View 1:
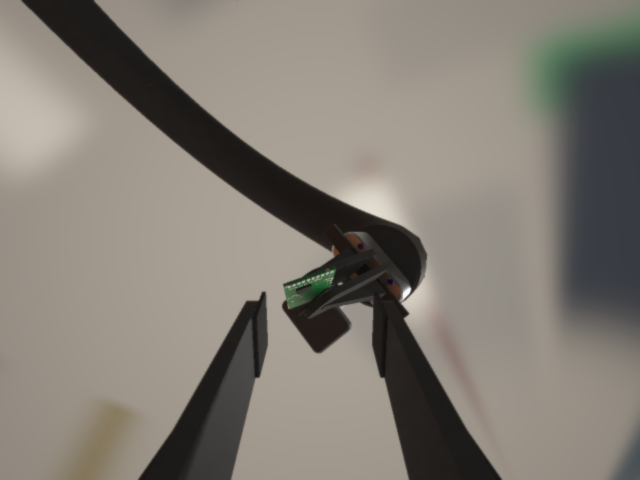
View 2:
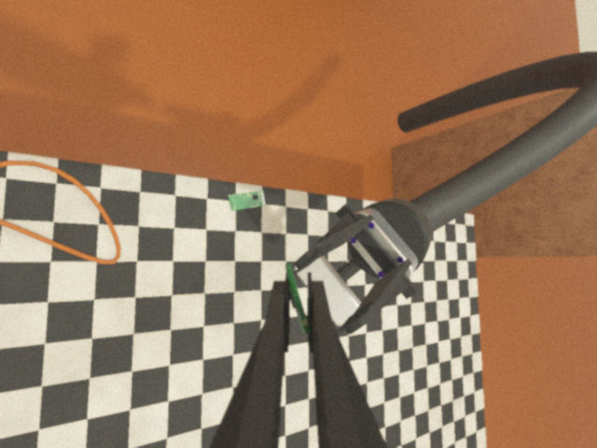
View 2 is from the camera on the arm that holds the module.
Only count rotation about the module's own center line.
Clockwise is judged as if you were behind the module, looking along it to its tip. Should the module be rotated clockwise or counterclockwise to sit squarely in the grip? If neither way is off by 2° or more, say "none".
clockwise
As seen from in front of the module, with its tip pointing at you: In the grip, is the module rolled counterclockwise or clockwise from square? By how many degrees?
clockwise, 17°
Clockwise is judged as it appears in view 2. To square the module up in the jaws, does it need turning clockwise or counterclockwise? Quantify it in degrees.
clockwise, 17°
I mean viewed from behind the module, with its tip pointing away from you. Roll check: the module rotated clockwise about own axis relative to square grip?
no
